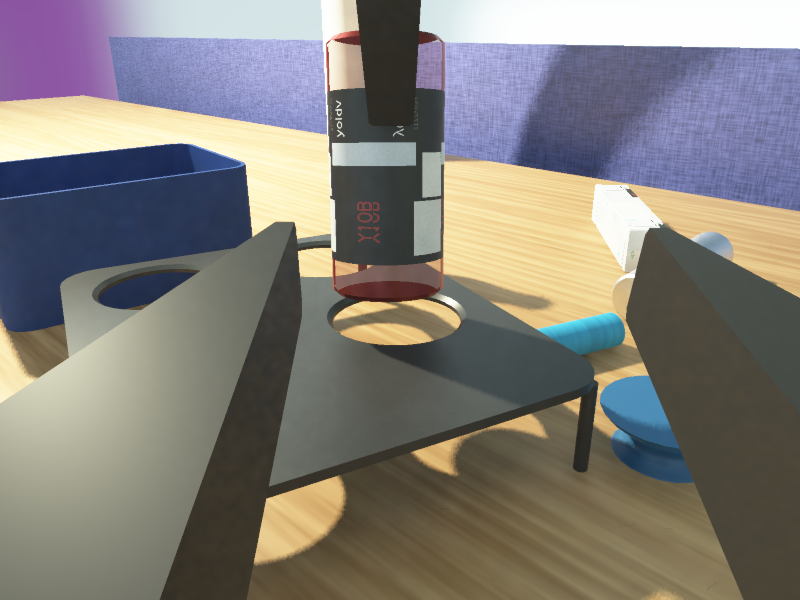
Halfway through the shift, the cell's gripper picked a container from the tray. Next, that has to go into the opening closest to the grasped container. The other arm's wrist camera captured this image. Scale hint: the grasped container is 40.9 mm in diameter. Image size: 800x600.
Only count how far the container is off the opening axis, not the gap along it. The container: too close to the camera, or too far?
Too close
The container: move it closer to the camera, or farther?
Farther
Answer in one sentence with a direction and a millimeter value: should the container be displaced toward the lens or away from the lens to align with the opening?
It should be displaced 7 mm away from the lens.
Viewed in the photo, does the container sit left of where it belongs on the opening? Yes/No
Yes
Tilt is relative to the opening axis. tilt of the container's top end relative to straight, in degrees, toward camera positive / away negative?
-10°
